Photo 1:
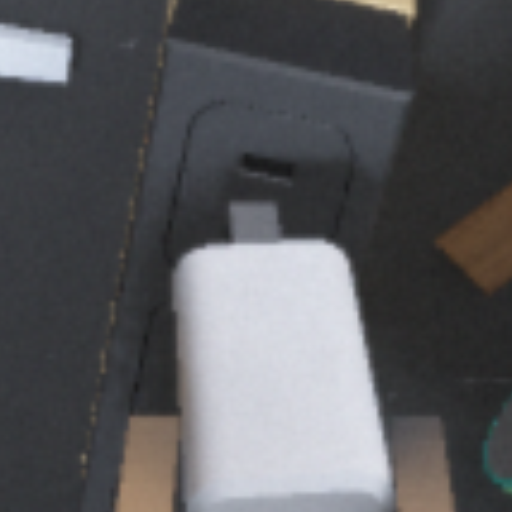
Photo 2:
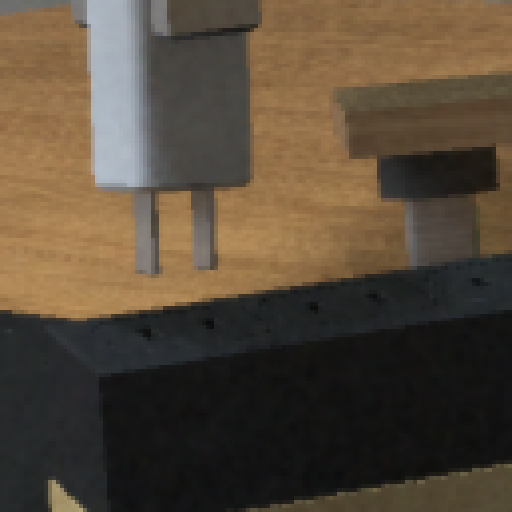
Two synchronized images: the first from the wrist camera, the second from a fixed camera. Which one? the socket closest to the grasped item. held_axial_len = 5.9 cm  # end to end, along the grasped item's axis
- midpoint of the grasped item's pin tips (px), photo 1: [253, 242]
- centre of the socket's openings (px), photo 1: [257, 205]
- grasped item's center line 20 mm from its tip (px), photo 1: [264, 334]
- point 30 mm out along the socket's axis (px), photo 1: [242, 316]
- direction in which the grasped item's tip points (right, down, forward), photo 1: [-0.09, -0.65, 0.76]
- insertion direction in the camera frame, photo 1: [0.05, -0.56, 0.83]
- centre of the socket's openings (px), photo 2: [181, 328]
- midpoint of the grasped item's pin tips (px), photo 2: [177, 272]
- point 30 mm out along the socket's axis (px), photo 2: [170, 174]
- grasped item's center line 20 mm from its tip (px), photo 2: [173, 165]
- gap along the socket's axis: 11.1 mm
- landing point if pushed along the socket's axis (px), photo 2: [180, 328]
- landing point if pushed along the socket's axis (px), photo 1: [258, 205]
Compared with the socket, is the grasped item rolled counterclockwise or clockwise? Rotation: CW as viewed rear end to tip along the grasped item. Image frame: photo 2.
counterclockwise
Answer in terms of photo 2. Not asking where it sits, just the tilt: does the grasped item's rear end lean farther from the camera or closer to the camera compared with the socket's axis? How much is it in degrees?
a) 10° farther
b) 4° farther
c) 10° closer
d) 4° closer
a
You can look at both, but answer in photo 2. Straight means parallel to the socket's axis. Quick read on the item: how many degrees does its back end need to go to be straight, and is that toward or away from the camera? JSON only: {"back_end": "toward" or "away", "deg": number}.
{"back_end": "toward", "deg": 10}
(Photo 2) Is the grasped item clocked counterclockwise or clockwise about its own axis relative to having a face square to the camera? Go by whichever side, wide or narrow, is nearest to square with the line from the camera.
counterclockwise
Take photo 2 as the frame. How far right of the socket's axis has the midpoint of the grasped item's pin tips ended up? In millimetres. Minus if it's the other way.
-0.1
